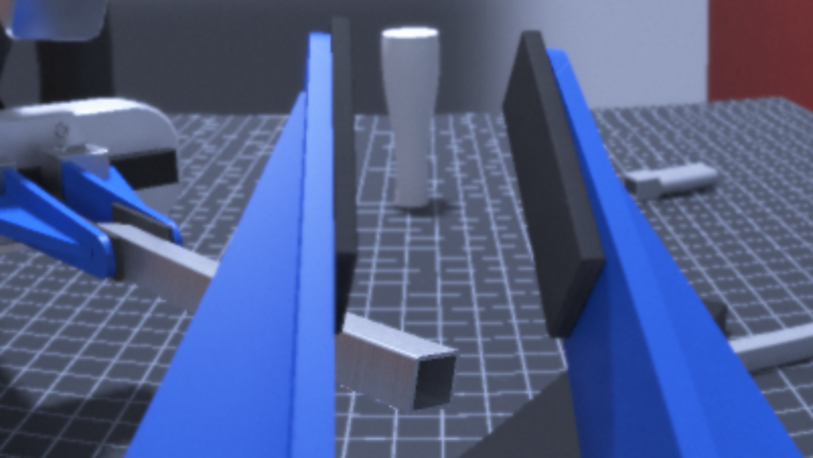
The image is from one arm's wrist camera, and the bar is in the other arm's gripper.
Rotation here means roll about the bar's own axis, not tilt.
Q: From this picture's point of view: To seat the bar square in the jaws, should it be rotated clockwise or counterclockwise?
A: counterclockwise
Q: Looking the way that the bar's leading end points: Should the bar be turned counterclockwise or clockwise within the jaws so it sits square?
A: clockwise
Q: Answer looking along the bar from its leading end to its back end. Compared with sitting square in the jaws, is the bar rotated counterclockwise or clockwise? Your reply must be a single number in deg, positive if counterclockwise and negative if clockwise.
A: -13
